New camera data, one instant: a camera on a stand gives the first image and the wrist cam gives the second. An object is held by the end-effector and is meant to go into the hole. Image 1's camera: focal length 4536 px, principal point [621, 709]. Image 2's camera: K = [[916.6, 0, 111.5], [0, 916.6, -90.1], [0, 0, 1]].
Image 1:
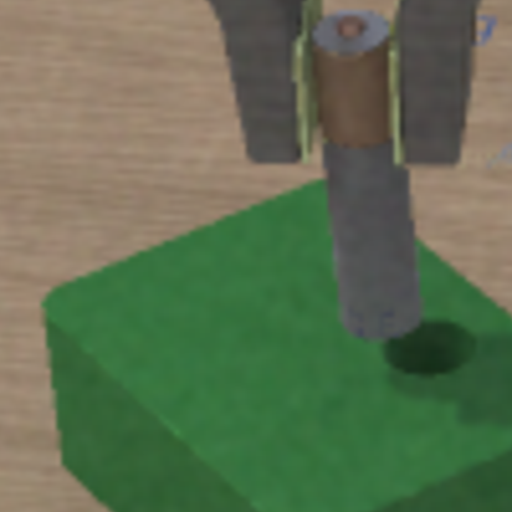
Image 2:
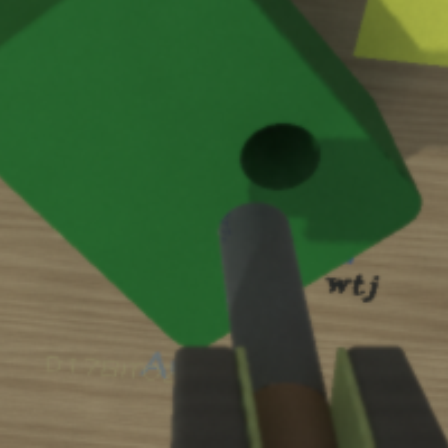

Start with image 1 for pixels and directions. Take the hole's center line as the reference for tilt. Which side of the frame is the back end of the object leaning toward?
Left
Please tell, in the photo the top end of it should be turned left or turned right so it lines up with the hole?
right
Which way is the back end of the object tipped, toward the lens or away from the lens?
Toward the lens
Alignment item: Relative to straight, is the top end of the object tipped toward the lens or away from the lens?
The top end is tipped 2° toward the lens.
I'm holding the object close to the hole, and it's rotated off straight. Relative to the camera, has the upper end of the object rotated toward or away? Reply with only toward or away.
toward
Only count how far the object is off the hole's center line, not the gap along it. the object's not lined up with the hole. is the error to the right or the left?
to the left
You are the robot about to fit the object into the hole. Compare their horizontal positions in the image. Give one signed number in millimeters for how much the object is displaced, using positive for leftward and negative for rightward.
+5.8 mm
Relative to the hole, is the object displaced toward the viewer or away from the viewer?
Toward the viewer
